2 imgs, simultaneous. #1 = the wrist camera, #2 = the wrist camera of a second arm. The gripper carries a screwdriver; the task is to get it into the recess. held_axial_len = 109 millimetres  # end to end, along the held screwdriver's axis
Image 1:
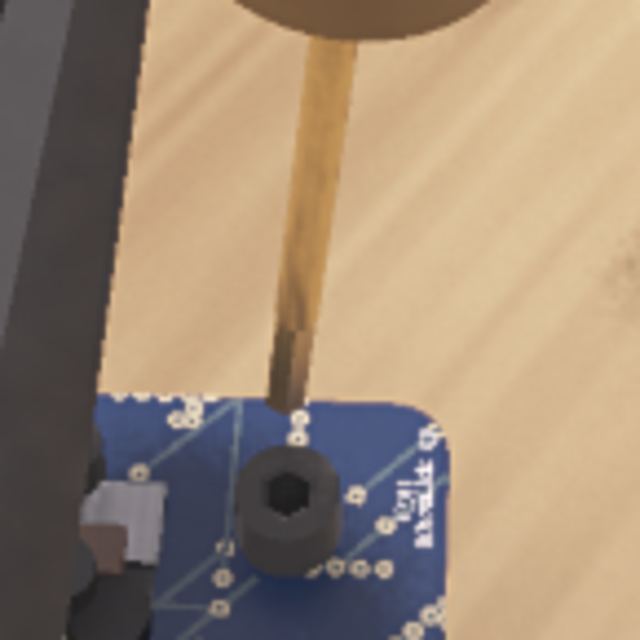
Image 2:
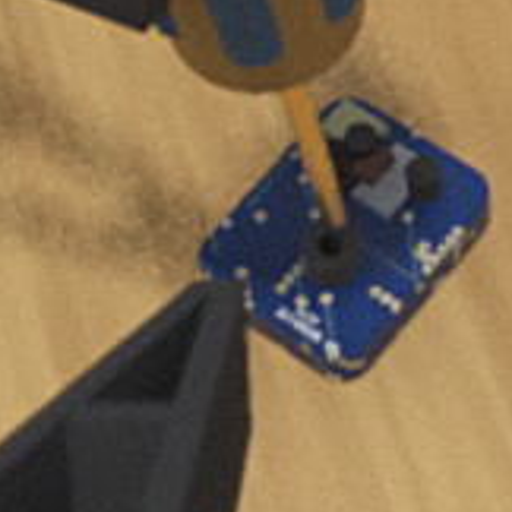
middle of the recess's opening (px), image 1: (287, 491)
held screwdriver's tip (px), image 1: (285, 398)
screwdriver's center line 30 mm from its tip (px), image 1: (323, 118)
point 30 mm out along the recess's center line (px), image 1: (275, 222)
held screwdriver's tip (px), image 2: (335, 217)
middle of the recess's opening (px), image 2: (329, 244)
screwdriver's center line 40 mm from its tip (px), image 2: (281, 51)
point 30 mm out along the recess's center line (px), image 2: (308, 114)
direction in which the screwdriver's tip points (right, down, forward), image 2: [0.09, 0.37, 0.92]
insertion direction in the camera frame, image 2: [0.02, 0.45, 0.89]
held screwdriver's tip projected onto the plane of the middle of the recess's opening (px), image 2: (340, 250)
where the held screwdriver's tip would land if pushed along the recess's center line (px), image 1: (287, 468)

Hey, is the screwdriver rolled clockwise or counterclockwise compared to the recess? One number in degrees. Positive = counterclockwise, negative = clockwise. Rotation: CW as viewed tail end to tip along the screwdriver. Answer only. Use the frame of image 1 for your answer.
2

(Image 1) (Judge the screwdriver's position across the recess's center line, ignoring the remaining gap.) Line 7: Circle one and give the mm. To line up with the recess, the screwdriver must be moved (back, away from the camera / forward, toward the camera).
Forward, toward the camera, 1.8 mm

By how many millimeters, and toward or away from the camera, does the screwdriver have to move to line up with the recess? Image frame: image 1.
1.8 mm toward the camera.

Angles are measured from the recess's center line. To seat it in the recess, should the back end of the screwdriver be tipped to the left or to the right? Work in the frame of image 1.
left

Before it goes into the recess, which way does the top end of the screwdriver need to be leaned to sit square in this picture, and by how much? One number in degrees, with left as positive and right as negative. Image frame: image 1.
6°

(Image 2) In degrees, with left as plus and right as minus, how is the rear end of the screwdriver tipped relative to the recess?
+4°

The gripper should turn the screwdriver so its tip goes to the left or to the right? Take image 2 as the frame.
So the tip goes to the left.

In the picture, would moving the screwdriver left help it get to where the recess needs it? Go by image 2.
Yes

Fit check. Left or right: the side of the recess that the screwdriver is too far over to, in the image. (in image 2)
Right
